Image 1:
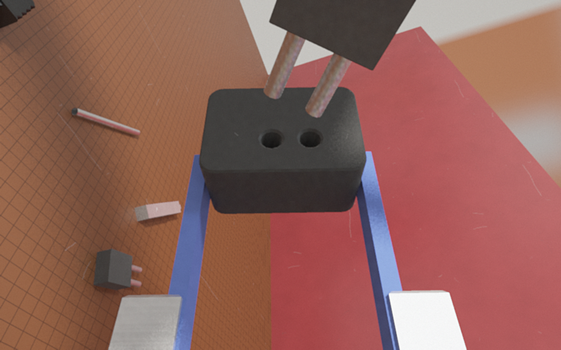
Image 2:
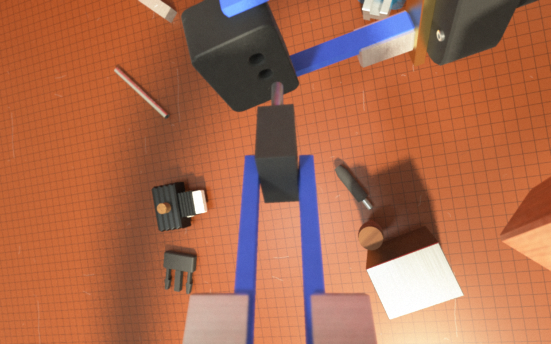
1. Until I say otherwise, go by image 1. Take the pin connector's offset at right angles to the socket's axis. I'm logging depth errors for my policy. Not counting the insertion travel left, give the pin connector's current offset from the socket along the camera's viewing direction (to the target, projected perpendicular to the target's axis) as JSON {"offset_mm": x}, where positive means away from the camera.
{"offset_mm": -3.1}
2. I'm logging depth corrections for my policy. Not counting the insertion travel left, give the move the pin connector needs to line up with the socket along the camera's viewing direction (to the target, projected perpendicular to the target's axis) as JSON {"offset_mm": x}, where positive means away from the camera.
{"offset_mm": 3.1}
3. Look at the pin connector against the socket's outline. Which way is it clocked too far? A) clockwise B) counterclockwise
A
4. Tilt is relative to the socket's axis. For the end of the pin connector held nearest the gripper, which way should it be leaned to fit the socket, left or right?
left
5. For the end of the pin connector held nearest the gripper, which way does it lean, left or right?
right
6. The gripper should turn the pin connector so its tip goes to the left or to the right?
So the tip goes to the right.
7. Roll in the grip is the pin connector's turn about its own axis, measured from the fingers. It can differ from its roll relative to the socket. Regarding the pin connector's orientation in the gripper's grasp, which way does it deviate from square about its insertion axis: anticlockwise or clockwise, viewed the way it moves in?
Anticlockwise
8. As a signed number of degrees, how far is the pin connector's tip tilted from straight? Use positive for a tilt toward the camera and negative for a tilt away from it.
+10.4°
